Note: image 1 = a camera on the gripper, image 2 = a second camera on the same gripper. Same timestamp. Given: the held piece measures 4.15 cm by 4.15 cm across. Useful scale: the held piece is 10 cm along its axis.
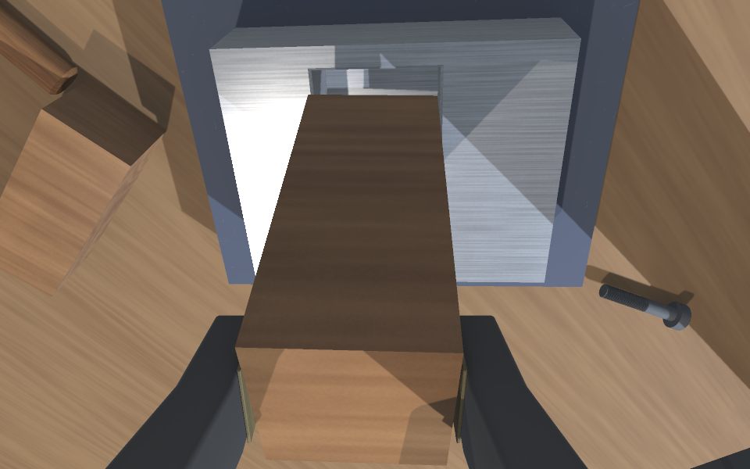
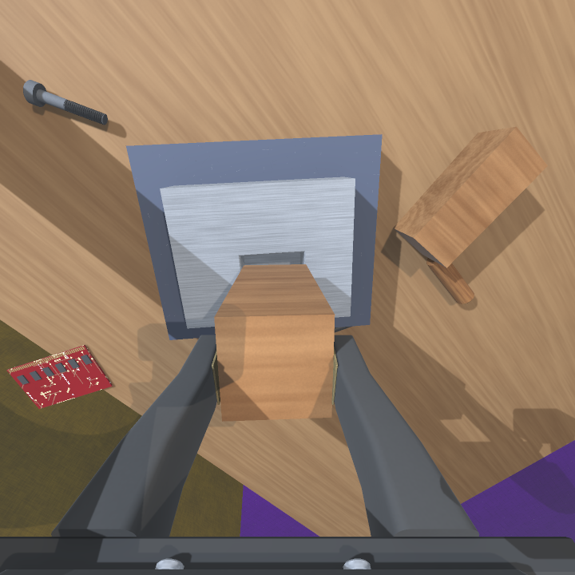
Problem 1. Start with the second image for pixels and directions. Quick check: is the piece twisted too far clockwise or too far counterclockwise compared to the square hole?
clockwise
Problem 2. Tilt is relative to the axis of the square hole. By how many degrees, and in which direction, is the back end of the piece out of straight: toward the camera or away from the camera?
8°, toward the camera
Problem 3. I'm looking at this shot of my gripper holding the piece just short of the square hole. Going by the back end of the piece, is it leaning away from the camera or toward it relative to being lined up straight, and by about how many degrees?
Toward the camera, 8°
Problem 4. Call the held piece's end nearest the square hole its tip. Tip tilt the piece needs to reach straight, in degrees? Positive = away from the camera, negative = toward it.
-8°
